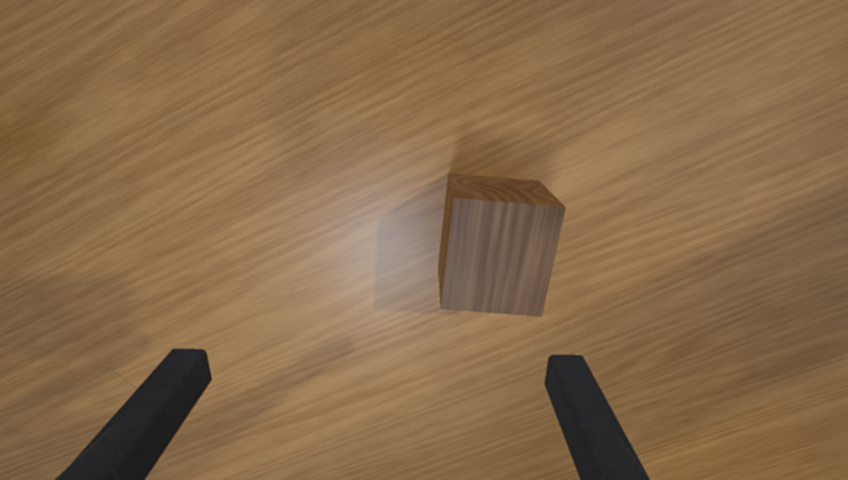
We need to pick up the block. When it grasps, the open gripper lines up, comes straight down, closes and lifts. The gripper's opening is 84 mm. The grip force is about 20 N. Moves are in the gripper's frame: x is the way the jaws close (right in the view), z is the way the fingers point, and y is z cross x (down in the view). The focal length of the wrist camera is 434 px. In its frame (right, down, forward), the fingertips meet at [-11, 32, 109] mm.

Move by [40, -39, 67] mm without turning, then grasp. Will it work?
No.
